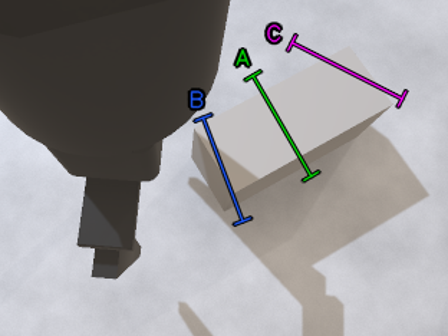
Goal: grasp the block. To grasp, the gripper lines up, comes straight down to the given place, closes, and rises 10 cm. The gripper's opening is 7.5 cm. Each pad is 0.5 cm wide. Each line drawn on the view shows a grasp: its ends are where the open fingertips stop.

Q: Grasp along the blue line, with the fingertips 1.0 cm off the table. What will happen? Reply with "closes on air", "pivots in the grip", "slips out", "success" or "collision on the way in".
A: success
